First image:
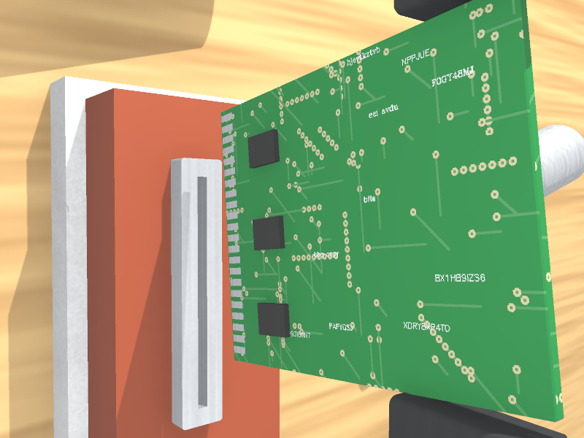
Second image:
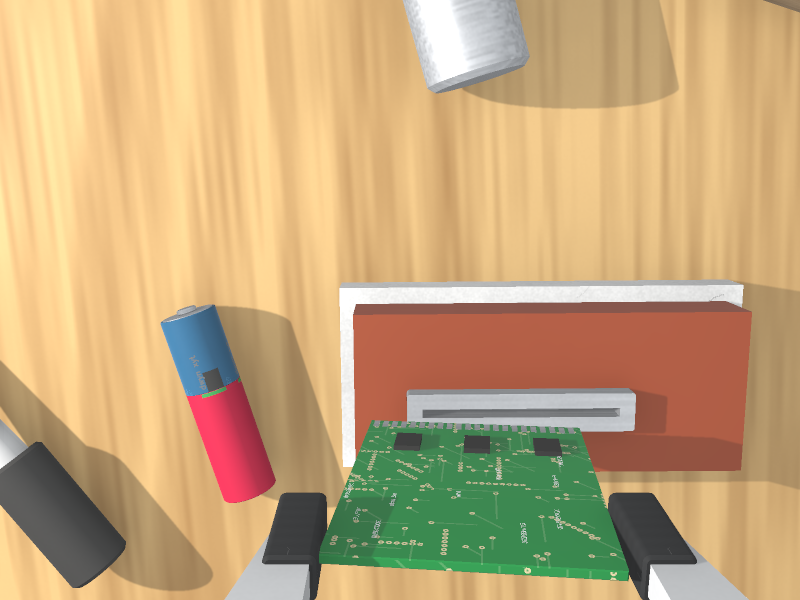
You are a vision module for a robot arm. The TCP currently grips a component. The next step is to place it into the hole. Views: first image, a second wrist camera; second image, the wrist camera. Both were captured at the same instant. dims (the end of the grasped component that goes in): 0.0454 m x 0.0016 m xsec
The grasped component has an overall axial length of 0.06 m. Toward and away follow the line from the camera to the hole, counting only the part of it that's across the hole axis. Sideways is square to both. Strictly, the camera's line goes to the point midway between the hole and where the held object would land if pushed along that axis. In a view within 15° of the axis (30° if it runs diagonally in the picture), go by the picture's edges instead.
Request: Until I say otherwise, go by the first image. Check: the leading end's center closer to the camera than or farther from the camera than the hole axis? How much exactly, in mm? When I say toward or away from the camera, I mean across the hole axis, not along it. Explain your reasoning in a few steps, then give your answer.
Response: The first image: leading end at x=230, y=234, hole at x=202, y=292
The second image: leading end at x=474, y=427, hole at x=521, y=413
Let g be the gap along the axis, d the offset away from the first image's camera, and s the offset downward in the first image
s ≈ -11.7 mm
In the first image it looks 2.3 mm out along the axis: 0.53 g + 0.85 d + 0.08 s = 2.3
In the second image it looks -1.8 mm out along the axis: 0.34 g - 0.74 d + 0.58 s = -1.8
Solving: g = 9.7 mm, d = -2.3 mm
=> Closer, 2.3 mm
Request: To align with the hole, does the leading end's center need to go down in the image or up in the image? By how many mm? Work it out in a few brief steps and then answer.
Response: Leading end at x=230, y=234, hole at x=202, y=292
Gap along the axis ≈ 9.9 mm
Pushed straight in, it lands at x=202, y=232
Its miss has a component of 59.6 px up in the image
Scale that way ≈ 5.08 px/mm
Offset = 59.6 / 5.08 = 11.7 mm
=> Down, 11.7 mm
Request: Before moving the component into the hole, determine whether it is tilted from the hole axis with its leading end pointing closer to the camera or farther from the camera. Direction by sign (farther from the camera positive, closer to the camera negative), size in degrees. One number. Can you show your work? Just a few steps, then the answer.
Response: If it were straight, the component would be seen about 34° from end-on
It's seen about 32° from end-on
Its tail end leans 34 - 32 = 2° closer to the camera, so its leading end points farther from the camera
=> 2
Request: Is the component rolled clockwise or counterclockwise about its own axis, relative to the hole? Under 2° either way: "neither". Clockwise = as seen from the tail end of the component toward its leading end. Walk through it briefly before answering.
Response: Across its leading end, its midline runs from x=223, y=115 to x=237, y=357
Matched to the hole, that would run from x=223, y=115 to x=238, y=357
So it's rolled about 0°
=> neither
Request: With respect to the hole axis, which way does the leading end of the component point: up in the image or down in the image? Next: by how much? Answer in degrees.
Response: Down, 6°
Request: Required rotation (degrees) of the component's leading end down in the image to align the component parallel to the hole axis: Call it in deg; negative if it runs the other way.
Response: -6
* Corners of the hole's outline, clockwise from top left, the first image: x=197, y=176, x=206, y=176, x=207, y=406, x=198, y=408
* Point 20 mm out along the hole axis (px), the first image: x=262, y=307
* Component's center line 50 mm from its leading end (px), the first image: x=460, y=206
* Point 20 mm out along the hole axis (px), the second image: x=536, y=443
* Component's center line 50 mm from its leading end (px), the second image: x=470, y=536
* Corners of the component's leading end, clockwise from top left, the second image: x=373, y=419, x=577, y=427, x=577, y=434, x=373, y=426
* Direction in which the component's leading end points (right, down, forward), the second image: [0.11, -0.19, 0.98]
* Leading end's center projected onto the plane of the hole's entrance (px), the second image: x=469, y=413
